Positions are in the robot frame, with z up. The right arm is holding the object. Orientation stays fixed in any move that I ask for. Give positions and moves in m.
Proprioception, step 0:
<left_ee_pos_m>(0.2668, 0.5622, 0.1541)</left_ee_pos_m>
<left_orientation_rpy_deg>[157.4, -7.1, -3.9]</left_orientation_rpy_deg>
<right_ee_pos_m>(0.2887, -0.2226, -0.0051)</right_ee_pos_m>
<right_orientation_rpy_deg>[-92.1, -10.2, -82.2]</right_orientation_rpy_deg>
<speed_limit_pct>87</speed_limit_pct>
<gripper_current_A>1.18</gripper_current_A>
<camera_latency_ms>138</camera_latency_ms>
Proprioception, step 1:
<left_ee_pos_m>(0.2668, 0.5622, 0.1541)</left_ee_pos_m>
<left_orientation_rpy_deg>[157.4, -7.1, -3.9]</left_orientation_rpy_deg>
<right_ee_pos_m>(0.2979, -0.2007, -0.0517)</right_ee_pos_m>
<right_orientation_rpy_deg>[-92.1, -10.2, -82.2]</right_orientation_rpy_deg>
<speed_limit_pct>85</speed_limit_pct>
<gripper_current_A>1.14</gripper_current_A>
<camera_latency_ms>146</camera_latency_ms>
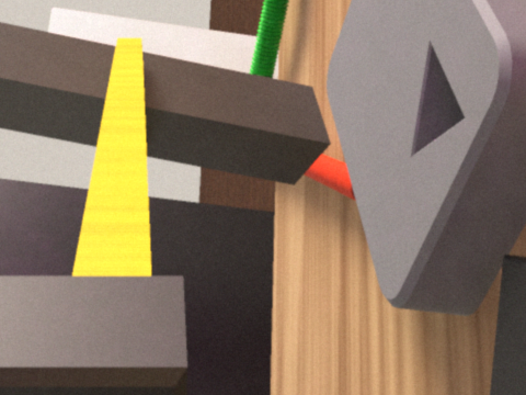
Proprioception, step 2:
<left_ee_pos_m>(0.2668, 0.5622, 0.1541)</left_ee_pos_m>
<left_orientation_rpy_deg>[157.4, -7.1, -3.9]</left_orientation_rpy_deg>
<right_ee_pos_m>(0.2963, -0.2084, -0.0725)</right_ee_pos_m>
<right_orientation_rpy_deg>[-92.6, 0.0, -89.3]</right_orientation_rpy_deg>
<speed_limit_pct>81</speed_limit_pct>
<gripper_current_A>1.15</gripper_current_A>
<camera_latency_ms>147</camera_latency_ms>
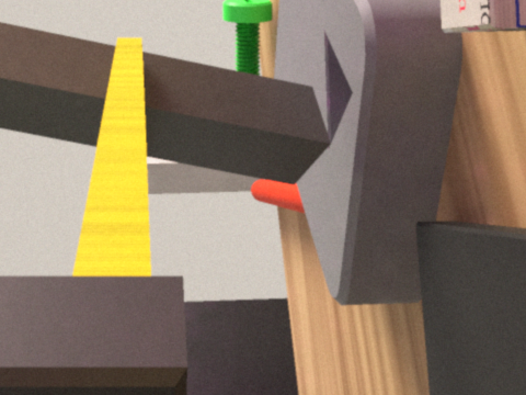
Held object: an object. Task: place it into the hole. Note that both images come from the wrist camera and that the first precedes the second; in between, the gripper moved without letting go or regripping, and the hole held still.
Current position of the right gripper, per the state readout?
(0.2963, -0.2084, -0.0725)
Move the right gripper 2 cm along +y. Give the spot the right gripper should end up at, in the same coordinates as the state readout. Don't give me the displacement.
(0.2963, -0.1884, -0.0725)
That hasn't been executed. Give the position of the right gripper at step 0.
(0.2887, -0.2226, -0.0051)
